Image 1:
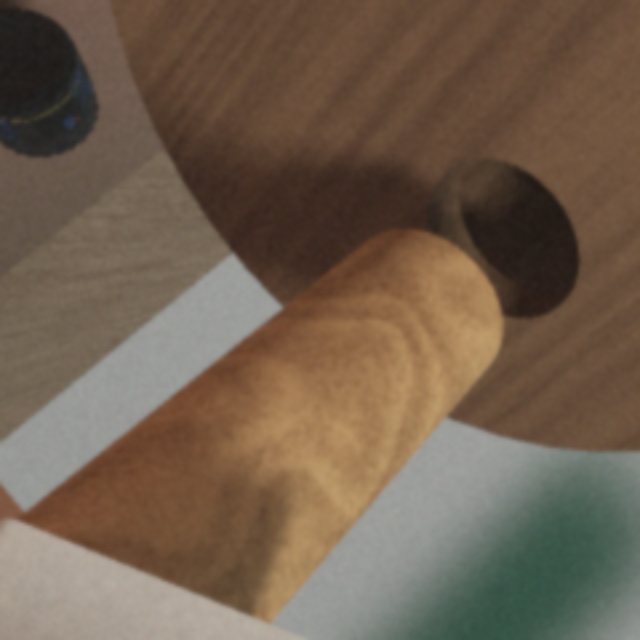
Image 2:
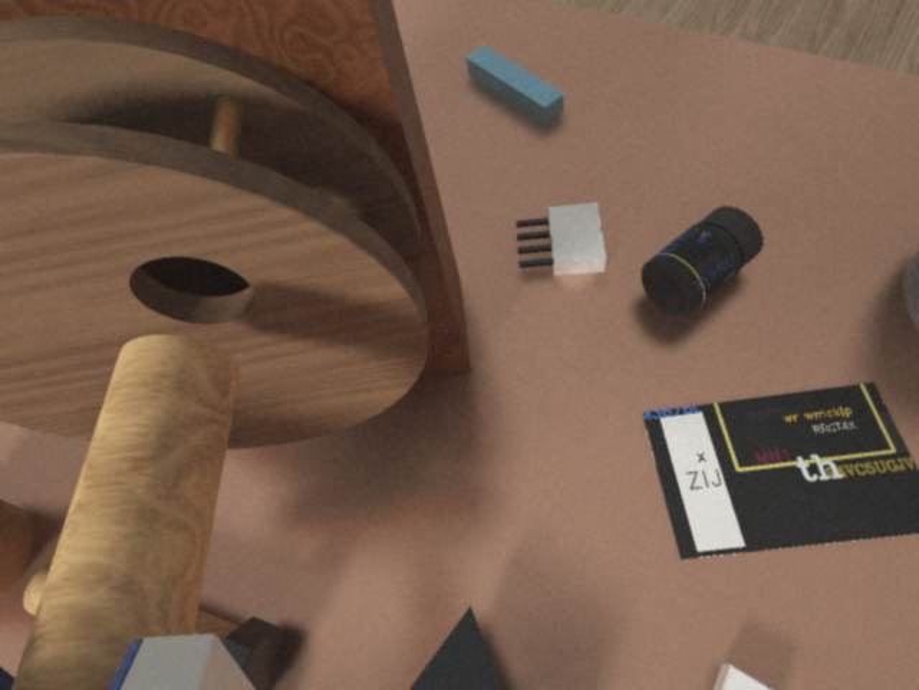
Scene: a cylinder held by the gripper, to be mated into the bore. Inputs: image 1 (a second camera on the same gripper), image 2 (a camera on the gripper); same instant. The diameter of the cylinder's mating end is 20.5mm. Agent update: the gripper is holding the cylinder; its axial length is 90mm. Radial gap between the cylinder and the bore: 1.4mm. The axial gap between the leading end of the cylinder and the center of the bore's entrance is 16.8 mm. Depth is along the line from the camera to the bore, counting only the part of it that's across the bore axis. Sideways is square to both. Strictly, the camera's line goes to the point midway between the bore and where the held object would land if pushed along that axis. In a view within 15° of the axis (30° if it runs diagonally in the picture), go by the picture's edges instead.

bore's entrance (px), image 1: (501, 240)
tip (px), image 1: (424, 306)
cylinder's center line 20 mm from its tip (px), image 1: (314, 413)
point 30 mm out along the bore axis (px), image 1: (347, 366)
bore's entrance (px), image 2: (194, 293)
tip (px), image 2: (182, 365)
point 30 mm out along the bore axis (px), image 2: (171, 432)
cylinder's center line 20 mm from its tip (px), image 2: (156, 467)
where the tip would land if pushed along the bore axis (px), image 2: (194, 292)
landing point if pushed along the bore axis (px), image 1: (502, 242)

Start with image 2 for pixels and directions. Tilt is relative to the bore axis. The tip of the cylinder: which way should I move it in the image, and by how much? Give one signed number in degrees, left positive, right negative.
3°

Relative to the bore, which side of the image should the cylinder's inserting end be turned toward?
Left

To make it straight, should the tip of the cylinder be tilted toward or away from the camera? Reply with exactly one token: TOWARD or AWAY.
TOWARD

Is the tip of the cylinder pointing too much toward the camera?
No
